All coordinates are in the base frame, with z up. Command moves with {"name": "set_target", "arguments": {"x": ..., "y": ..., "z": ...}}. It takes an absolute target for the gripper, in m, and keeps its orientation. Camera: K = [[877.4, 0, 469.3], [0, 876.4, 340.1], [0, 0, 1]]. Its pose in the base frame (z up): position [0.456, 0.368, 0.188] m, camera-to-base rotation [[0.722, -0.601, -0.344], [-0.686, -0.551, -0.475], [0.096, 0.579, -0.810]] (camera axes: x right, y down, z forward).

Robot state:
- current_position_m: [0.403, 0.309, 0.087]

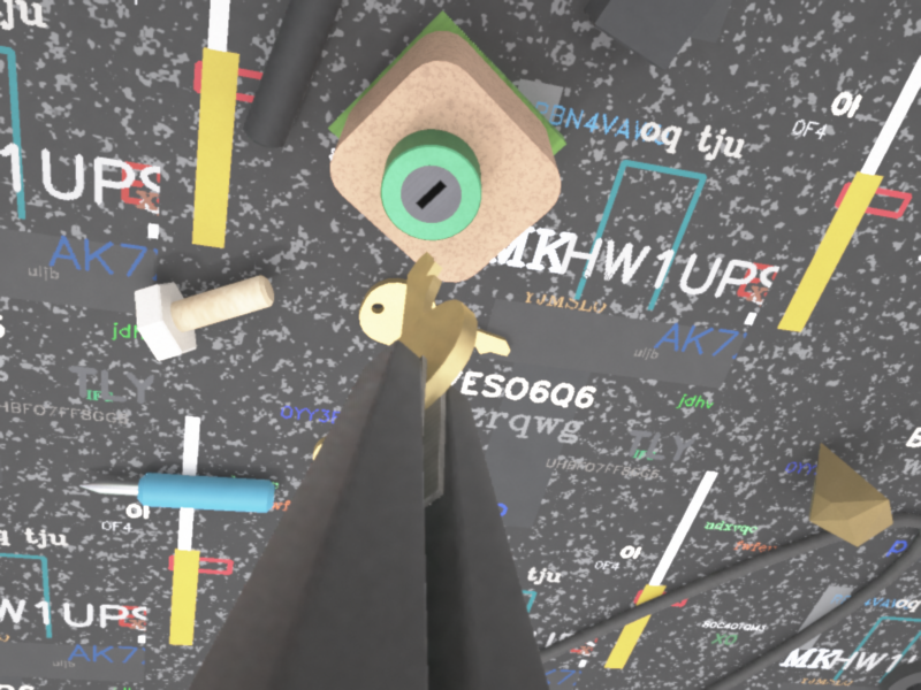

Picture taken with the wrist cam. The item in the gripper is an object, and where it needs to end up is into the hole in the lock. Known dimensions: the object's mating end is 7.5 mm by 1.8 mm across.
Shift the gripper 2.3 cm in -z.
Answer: {"name": "set_target", "arguments": {"x": 0.403, "y": 0.309, "z": 0.064}}

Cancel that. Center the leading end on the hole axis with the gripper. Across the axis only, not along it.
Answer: {"name": "set_target", "arguments": {"x": 0.403, "y": 0.309, "z": 0.087}}
